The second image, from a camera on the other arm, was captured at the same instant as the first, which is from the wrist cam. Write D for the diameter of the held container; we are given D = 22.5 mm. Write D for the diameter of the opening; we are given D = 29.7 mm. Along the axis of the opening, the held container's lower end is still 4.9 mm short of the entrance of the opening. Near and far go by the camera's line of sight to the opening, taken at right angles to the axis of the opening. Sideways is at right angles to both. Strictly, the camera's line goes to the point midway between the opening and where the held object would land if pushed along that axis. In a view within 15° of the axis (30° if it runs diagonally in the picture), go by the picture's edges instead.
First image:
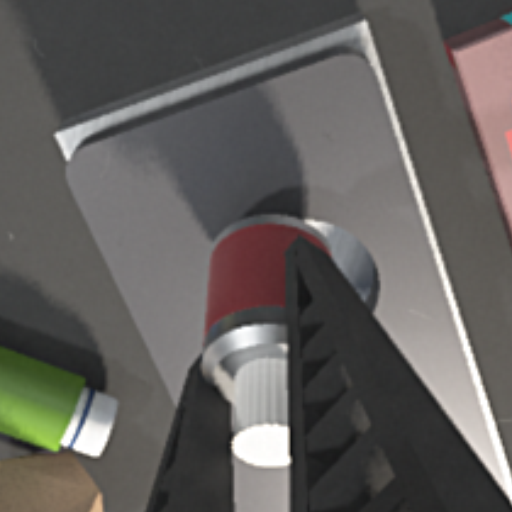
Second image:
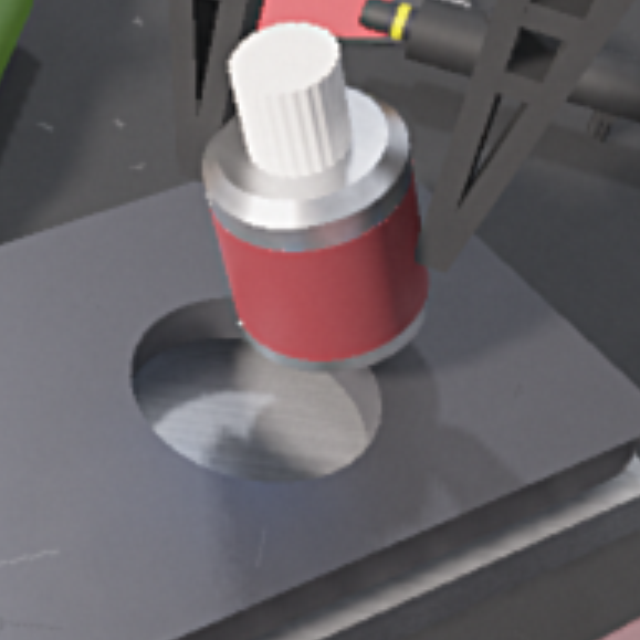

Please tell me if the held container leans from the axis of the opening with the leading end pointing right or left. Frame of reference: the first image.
right
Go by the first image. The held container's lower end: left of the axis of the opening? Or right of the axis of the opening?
left
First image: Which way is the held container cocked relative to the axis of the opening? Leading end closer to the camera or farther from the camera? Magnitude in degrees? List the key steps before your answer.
If it were straight, the held container would be seen about 26° from end-on
It's seen about 46° from end-on
Its back end leans 46 - 26 = 20° farther from the camera, so its leading end points closer to the camera
Answer: 20° closer
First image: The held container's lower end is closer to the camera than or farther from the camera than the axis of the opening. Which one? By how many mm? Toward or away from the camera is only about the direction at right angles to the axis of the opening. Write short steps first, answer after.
The first image: leading end at [271, 250], opening at [304, 289]
The second image: leading end at [335, 311], opening at [255, 385]
Let g be the gap along the axis, d the offset away from the first image's camera, and s the offset to the right in the first image
s ≈ -5.5 mm
In the first image it looks -7.9 mm out along the axis: 0.49 g + 0.87 d + 0.03 s = -7.9
In the second image it looks 11.1 mm out along the axis: 0.7 g - 0.38 d - 0.61 s = 11.1
Solving: g = 4.8 mm, d = -11.6 mm
Answer: 11.6 mm closer
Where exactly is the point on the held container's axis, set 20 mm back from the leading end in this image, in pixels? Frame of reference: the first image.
[270, 337]
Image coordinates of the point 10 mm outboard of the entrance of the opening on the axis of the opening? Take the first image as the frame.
[307, 316]
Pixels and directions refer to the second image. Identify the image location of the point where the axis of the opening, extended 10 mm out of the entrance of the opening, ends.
[270, 326]
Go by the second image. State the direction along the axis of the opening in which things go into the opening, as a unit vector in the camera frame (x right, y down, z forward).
[-0.04, 0.71, 0.70]
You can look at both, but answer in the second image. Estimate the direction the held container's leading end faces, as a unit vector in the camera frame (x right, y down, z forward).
[0.30, 0.67, 0.68]
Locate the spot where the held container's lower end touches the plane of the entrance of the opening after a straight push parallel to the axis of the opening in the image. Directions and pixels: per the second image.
[327, 339]
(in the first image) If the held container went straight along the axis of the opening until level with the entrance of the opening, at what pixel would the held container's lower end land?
[270, 239]
